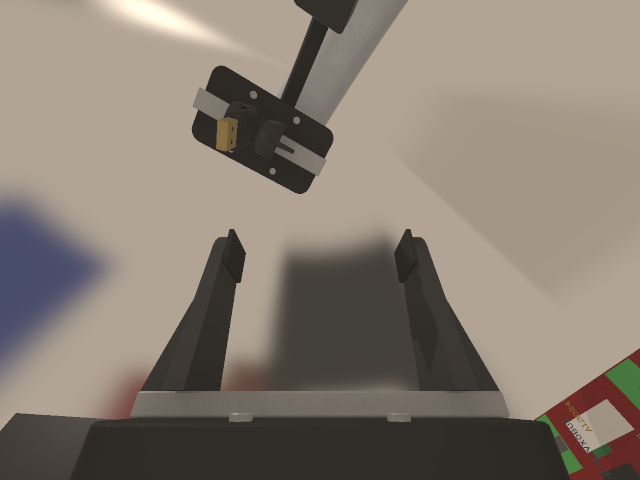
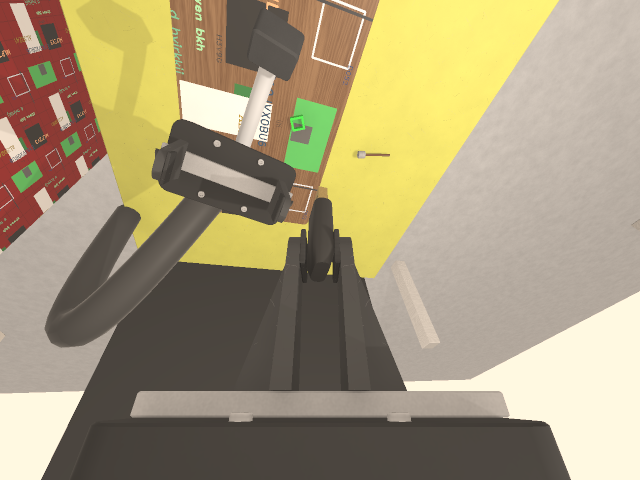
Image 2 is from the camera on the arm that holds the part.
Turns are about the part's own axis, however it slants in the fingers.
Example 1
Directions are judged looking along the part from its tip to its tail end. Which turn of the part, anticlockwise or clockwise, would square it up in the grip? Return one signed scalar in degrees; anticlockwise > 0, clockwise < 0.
-14
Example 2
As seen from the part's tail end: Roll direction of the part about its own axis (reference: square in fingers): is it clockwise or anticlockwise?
Clockwise
